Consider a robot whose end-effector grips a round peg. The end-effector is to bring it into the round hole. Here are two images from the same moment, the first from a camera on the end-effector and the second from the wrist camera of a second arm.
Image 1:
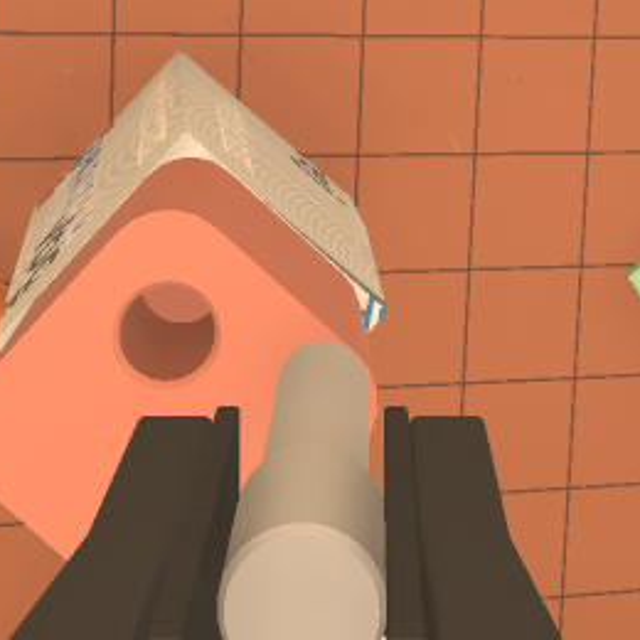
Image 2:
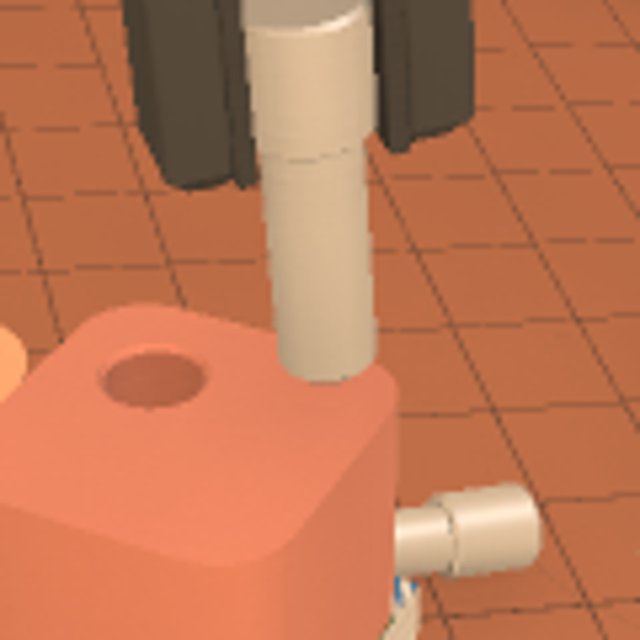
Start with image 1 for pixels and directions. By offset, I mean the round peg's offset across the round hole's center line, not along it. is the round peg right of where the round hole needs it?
yes
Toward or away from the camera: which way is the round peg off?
Away from the camera
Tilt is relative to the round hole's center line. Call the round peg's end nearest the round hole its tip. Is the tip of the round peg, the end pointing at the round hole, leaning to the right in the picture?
Yes
